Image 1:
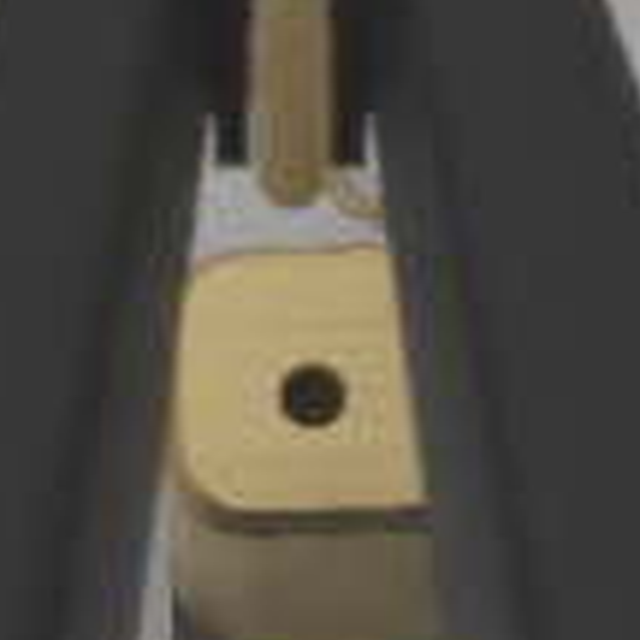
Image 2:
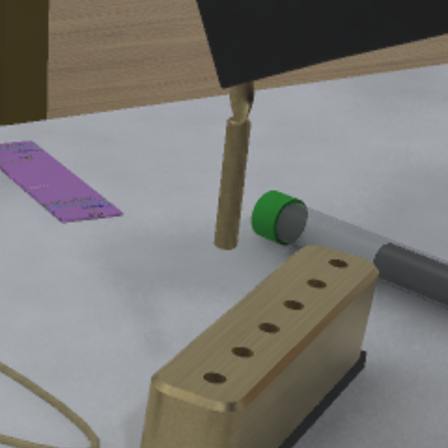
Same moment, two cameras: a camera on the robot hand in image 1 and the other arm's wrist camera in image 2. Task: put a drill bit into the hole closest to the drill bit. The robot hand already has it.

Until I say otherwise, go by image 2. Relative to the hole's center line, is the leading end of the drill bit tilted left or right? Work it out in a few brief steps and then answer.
Leading end at (225, 246)
30 mm back along its center line: (241, 99)
If it were straight, that would be at (251, 101)
The difference has a component of 10.0 px left
At about 5.24 px/mm, that's 10.0 / 5.24 = 1.9 mm
Its rear end leans asin(1.9 / 30) = 4° that way, so its leading end points right
Final answer: Right
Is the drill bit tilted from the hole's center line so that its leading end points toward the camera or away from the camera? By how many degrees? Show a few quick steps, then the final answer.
Leading end at (225, 246)
30 mm back along its center line: (241, 99)
If it were straight, that would be at (251, 101)
The difference has a component of 1.1 px away from the camera
At about 1.63 px/mm, that's 1.1 / 1.63 = 0.7 mm
Its rear end leans asin(0.7 / 30) = 1° that way, so its leading end points toward the camera
Final answer: 1° toward
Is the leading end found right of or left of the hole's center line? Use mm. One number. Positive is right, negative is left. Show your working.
Leading end at (225, 246), hole at (214, 378)
Gap along the axis ≈ 29.9 mm
Pushed straight in, it lands at (201, 377)
Its miss has a component of 12.8 px left
Scale that way ≈ 4.75 px/mm
Offset = 12.8 / 4.75 = 2.7 mm
Final answer: -2.7
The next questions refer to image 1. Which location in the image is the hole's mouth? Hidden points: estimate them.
(312, 396)
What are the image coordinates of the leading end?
(291, 180)
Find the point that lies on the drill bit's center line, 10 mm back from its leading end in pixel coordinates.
(291, 99)
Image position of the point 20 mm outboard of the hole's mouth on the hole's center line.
(314, 278)
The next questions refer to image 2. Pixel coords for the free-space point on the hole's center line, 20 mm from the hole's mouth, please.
(230, 292)
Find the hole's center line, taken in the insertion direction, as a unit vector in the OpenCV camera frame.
[-0.10, 0.84, 0.54]
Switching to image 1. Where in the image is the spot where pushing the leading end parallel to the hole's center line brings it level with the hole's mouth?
(291, 364)
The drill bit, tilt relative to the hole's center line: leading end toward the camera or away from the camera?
Toward
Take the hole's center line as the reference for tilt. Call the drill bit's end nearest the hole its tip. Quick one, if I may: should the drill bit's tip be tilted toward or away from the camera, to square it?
Away
